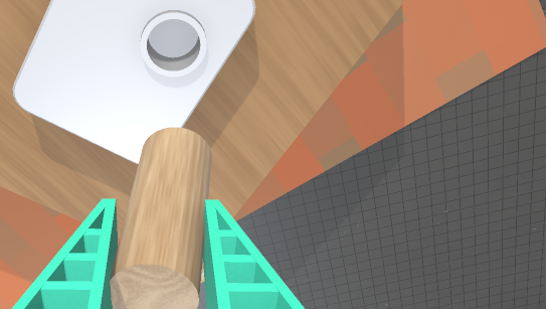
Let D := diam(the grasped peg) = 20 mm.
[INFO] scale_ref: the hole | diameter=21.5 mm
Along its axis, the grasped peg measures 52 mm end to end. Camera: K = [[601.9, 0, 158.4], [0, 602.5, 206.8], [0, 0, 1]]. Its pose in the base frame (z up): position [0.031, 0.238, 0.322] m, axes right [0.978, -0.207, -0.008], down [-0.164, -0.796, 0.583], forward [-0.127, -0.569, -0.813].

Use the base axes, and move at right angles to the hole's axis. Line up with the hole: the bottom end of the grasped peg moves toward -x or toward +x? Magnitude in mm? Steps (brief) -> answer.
Move to the right ≈ 0.2 mm, along [0.99, -0.16, 0.00]
Move further from the camera ≈ 0.1 mm, along [-0.16, -0.99, 0.00]
x: 0.2 × 0.99 + 0.1 × -0.16 = 0.2 mm
Answer: +x, 0.2 mm
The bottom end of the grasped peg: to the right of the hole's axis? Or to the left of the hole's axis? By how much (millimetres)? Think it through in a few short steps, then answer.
Leading end at (176, 157), hole at (173, 45)
Gap along the axis ≈ 86.5 mm
Pushed straight in, it lands at (173, 45)
Its miss has a component of 0.5 px to the left
Scale that way ≈ 2.51 px/mm
Offset = 0.5 / 2.51 = 0.2 mm
Answer: left, 0.2 mm
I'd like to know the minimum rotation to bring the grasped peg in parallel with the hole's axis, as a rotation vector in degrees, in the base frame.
[-3, 7, 0]
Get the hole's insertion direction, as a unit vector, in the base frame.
[0.00, 0.00, -1.00]
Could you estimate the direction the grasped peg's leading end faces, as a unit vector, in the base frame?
[0.13, 0.05, -0.99]
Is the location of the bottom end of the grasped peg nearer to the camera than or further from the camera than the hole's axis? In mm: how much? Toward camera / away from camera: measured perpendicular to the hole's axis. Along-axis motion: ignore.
nearer, 0.1 mm
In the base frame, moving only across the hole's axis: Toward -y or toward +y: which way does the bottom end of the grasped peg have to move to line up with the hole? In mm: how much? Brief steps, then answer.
Move to the right ≈ 0.2 mm, along [0.99, -0.16, 0.00]
Move further from the camera ≈ 0.1 mm, along [-0.16, -0.99, 0.00]
y: 0.2 × -0.16 + 0.1 × -0.99 = -0.1 mm
Answer: -y, 0.1 mm
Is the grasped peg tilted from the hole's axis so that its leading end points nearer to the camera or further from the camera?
nearer
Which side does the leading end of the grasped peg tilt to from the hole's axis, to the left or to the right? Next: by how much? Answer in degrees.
right, 7°
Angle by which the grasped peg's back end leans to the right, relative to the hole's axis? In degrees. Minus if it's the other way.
-7
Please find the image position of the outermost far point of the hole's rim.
(174, 71)
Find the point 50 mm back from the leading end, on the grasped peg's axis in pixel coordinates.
(154, 288)
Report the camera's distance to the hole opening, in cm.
24.9 cm
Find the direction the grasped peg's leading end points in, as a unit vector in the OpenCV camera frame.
[0.12, -0.64, 0.76]
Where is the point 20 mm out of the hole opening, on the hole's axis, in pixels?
(174, 65)
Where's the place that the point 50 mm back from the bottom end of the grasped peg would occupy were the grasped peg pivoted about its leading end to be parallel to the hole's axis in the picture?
(180, 277)
